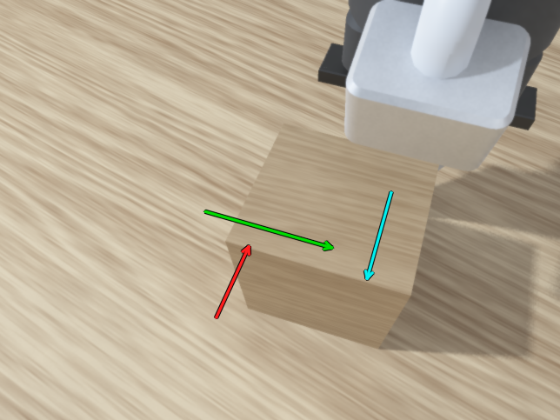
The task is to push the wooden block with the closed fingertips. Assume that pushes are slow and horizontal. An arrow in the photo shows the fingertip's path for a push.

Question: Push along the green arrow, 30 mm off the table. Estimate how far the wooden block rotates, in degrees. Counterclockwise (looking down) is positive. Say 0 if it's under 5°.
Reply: 0
